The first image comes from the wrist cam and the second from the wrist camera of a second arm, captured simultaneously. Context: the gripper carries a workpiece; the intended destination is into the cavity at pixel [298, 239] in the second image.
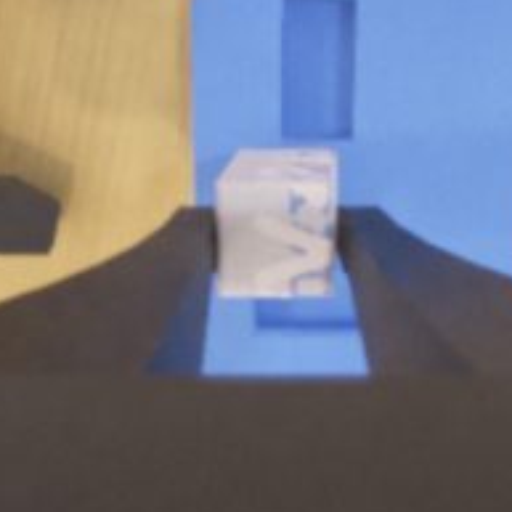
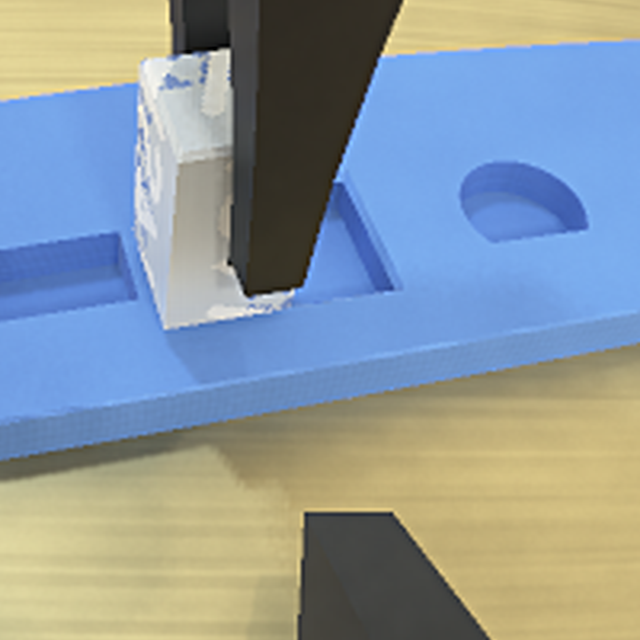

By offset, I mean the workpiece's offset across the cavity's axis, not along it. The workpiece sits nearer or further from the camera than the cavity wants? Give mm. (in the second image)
Nearer, 9 mm.
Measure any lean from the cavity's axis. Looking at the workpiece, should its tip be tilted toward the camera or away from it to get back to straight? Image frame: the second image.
toward
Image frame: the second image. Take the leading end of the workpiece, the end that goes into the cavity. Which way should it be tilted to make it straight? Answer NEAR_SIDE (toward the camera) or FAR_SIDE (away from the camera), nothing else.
NEAR_SIDE
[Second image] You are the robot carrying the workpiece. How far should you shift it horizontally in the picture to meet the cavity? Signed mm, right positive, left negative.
+10 mm
